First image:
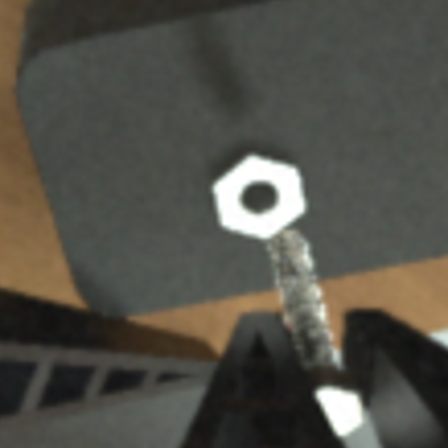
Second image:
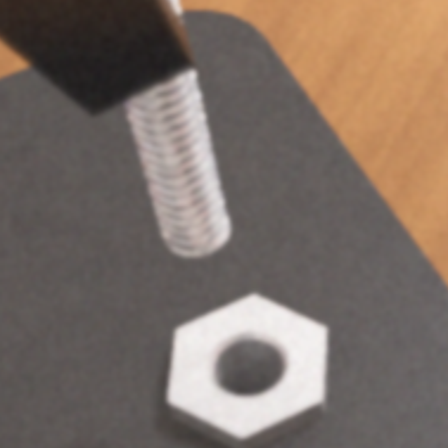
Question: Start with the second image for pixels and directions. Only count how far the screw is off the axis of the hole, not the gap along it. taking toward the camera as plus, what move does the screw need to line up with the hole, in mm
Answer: +2.0 mm
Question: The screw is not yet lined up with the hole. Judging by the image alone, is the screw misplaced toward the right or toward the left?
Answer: Toward the left
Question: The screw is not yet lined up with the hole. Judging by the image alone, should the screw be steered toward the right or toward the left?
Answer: Toward the right
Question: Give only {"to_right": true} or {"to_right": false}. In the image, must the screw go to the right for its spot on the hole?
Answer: {"to_right": true}
